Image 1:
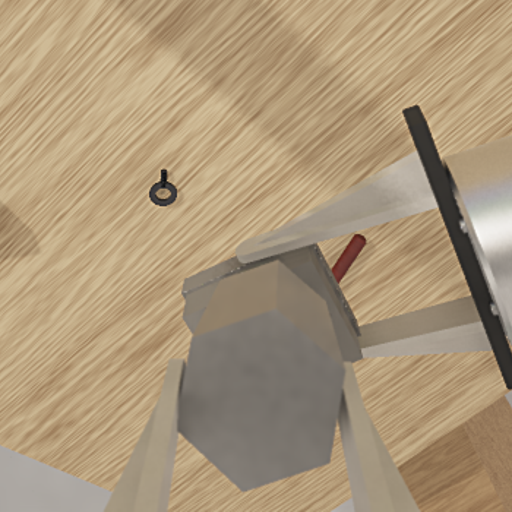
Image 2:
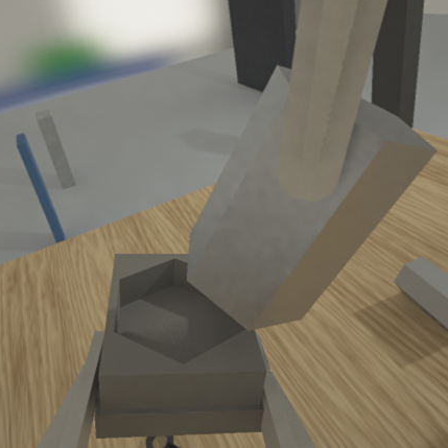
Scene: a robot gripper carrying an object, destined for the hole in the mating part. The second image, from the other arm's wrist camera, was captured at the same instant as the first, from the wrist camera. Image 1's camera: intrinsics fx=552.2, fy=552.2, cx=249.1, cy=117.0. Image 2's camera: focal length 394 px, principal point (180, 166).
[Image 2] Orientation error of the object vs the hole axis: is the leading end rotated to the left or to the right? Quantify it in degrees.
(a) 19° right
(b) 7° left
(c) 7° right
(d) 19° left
d
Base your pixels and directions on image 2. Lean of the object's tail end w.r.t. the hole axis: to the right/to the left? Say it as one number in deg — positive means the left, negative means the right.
-19
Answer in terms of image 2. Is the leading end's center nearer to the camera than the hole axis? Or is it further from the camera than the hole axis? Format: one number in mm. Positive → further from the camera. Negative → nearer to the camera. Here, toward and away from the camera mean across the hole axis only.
-1.9
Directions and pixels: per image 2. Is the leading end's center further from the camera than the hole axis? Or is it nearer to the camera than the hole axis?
nearer
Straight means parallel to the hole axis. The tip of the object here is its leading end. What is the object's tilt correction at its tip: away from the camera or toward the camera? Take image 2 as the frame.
The tip needs 2° toward the camera.
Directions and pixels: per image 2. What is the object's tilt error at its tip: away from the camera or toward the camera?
The tip is off by 2° away from the camera.
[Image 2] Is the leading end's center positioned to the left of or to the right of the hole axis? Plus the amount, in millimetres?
right, 18.6 mm
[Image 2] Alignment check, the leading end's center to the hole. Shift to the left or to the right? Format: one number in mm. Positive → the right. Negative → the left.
-18.6
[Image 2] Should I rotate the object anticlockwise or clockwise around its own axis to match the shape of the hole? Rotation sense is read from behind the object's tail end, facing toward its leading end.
anticlockwise
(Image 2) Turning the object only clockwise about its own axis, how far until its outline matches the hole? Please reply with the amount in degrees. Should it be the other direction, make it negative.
-7
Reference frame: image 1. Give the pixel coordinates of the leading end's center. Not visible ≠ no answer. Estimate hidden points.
(267, 321)
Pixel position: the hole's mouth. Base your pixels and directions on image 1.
(273, 338)
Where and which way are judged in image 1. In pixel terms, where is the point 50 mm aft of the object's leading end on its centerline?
(260, 386)
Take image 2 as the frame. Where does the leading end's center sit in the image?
(242, 274)
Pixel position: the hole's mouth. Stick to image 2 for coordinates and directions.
(178, 302)
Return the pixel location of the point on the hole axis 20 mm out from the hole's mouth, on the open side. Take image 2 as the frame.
(181, 252)
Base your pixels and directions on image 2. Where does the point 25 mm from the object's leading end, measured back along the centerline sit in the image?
(283, 209)
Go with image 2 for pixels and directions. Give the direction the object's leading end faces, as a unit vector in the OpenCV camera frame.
[-0.37, 0.81, 0.46]
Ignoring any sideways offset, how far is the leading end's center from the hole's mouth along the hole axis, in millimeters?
16.1 mm
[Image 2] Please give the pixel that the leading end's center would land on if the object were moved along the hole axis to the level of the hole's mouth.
(236, 315)
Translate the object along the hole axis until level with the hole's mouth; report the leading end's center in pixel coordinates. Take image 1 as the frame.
(265, 292)
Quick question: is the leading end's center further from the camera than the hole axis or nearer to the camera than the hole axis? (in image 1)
nearer
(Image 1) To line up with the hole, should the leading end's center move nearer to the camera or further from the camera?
further
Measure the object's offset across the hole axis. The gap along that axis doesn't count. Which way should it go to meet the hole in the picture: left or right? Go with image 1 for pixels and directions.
Right
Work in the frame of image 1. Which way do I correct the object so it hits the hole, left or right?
right
